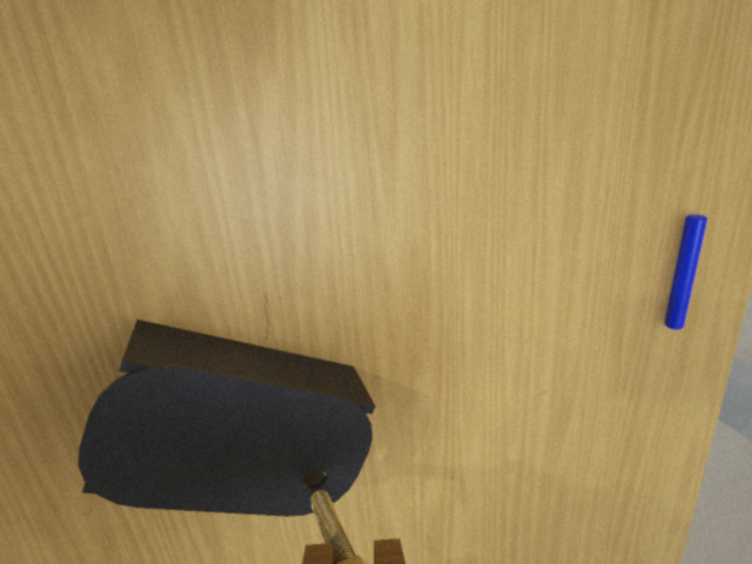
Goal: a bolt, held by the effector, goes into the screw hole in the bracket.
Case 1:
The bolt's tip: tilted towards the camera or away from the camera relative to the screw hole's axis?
Away
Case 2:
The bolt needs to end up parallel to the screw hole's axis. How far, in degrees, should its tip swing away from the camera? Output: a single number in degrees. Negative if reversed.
-19
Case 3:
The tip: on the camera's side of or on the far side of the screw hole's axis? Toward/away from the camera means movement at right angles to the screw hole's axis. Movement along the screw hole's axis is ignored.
Far side
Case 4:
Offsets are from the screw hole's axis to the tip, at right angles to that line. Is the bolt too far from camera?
Yes
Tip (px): [319, 499]
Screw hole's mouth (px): [314, 480]
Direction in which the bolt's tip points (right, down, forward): [-0.31, -0.02, 0.95]
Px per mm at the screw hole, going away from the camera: 2.4
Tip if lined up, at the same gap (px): [317, 488]
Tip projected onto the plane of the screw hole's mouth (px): [317, 490]
